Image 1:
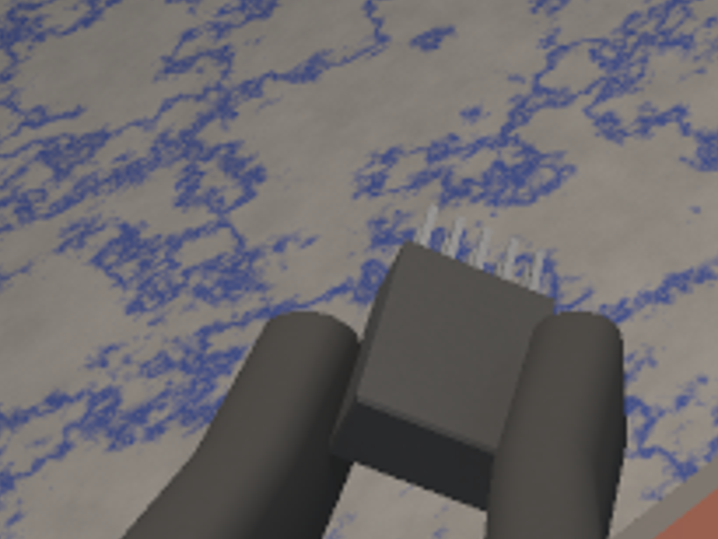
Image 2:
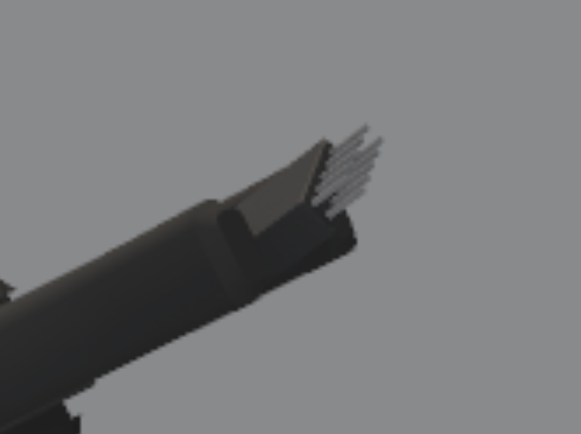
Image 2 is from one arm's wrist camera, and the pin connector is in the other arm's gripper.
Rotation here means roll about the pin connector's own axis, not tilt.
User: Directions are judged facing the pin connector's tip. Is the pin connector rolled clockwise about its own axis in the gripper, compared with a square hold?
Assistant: No
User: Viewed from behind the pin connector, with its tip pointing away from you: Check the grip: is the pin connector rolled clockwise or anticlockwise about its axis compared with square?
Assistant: Clockwise
